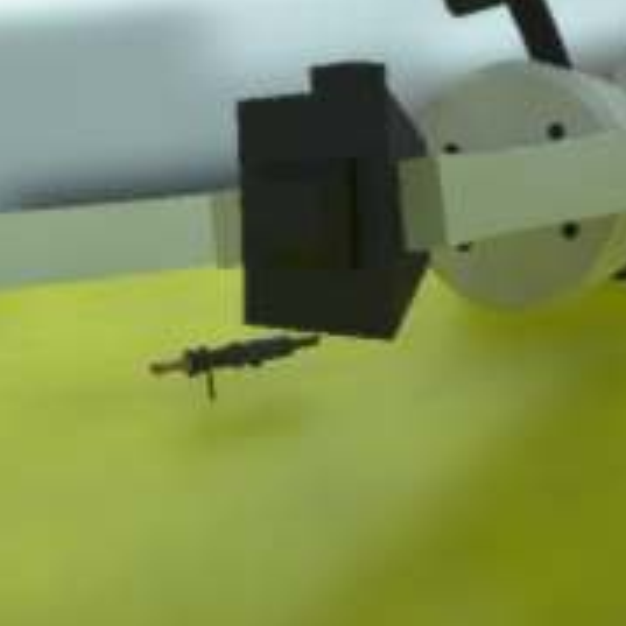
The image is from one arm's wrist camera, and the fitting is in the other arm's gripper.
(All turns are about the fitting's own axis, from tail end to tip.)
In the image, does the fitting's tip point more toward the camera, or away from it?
Toward
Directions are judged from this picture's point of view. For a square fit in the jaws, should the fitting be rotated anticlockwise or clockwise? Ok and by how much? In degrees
6° anticlockwise
